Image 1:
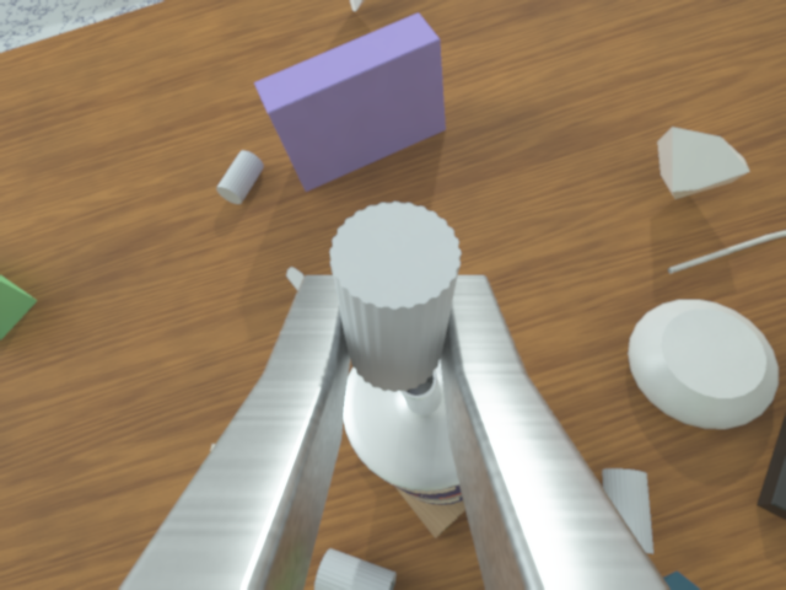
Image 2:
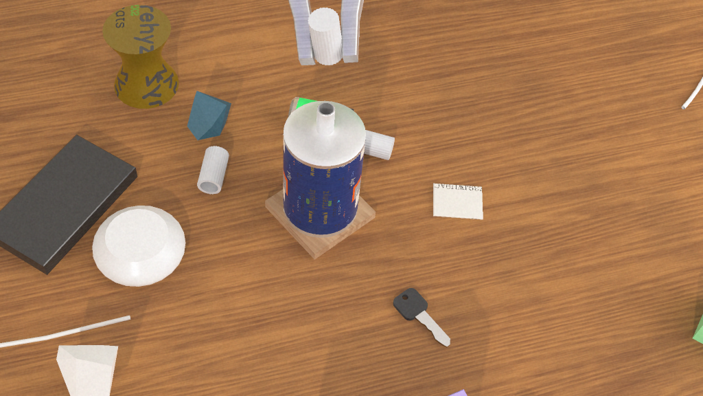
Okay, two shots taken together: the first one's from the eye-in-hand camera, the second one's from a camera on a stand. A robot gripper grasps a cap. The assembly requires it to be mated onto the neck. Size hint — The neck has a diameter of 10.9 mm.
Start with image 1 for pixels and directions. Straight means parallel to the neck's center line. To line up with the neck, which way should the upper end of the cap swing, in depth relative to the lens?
Toward the lens
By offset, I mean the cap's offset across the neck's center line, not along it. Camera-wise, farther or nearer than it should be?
Nearer
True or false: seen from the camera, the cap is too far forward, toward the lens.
True
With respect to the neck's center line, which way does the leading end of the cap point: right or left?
Left
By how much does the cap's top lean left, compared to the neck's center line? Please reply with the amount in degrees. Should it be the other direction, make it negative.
-9
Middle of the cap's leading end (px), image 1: (395, 347)
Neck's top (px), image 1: (416, 378)
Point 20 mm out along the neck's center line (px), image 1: (408, 353)
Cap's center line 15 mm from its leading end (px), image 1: (395, 306)
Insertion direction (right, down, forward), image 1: [0.14, 0.44, 0.89]
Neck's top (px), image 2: (326, 108)
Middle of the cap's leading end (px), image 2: (328, 53)
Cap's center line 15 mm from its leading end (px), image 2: (326, 36)
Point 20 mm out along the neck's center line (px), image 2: (327, 86)
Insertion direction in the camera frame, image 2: [-0.06, 0.56, 0.83]
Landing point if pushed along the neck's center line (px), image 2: (326, 100)
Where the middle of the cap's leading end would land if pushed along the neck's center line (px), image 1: (417, 402)
